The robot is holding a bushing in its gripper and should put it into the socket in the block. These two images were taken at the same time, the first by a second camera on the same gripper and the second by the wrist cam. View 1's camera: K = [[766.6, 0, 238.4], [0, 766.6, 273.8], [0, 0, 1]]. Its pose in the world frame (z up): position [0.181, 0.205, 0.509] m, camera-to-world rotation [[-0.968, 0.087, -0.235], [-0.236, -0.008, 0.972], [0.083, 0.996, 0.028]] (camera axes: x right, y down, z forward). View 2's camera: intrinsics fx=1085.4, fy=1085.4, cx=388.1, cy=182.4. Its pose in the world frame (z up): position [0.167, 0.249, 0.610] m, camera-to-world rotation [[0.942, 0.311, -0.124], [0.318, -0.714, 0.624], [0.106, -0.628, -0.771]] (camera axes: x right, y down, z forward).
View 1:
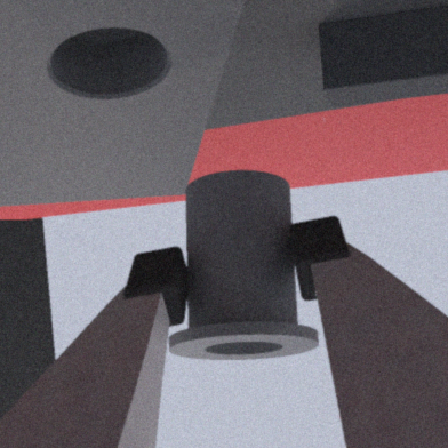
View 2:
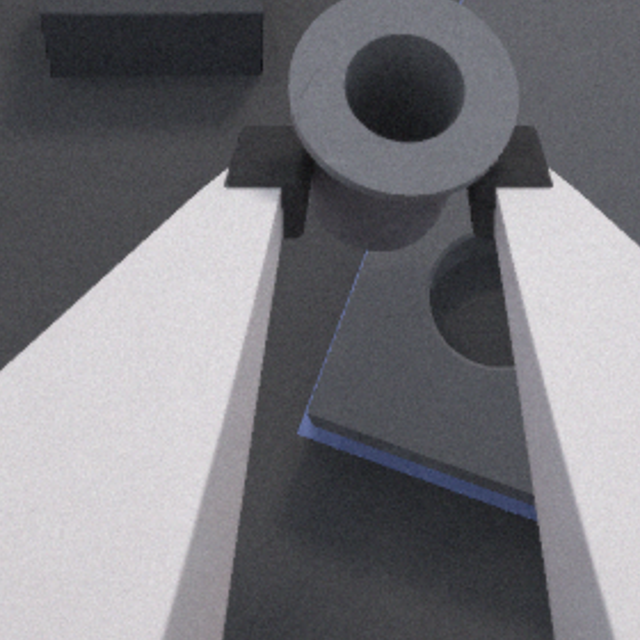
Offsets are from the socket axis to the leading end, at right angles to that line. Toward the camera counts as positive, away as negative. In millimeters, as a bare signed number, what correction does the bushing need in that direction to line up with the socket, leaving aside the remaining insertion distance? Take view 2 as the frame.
6.3
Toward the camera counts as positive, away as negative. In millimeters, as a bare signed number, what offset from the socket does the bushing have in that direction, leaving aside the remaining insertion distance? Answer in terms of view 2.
-6.3
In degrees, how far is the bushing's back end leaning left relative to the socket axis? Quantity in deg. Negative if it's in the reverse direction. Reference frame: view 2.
-7
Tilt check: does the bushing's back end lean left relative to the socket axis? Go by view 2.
No
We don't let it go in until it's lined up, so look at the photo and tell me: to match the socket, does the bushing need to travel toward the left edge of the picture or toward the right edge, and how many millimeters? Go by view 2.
Toward the right edge, 19.2 mm
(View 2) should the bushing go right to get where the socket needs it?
yes
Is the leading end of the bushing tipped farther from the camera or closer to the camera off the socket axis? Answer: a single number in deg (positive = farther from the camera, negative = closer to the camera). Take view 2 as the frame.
-2
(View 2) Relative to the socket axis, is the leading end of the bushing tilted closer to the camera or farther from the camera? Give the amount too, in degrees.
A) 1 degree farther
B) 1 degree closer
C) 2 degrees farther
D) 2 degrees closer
D
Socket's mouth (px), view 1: (110, 66)
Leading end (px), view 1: (237, 190)
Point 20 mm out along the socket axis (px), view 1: (122, 166)
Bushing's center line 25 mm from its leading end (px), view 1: (243, 328)
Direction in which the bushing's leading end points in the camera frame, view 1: [-0.04, -0.97, 0.26]
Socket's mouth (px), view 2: (498, 297)
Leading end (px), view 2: (376, 185)
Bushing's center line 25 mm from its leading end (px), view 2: (400, 101)
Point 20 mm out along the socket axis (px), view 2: (511, 259)
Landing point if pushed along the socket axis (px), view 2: (379, 241)
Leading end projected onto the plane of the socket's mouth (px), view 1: (217, 70)
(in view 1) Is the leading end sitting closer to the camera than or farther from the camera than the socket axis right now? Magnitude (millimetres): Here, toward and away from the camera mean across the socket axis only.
Farther, 6.1 mm
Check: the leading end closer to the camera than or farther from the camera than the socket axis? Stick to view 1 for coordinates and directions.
Farther
